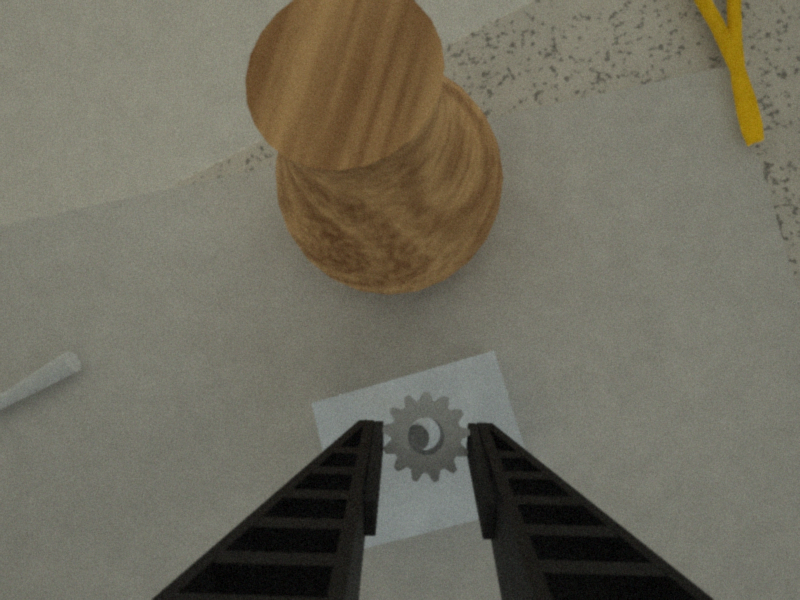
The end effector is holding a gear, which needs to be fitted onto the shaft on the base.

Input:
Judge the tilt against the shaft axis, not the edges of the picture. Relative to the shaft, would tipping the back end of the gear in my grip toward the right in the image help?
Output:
No
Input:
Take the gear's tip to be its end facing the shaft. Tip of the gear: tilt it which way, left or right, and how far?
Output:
7° to the right
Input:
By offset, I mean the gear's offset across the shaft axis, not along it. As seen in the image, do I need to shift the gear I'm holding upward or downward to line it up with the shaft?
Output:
downward
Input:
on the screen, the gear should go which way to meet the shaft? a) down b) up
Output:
a
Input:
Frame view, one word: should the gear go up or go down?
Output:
down
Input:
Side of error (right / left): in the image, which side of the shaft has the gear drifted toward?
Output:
Right
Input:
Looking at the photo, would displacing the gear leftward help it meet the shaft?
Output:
Yes
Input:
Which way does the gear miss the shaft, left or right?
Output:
right
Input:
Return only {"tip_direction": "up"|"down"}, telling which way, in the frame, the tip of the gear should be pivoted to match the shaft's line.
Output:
{"tip_direction": "up"}
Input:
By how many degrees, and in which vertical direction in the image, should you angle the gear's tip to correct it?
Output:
4° up
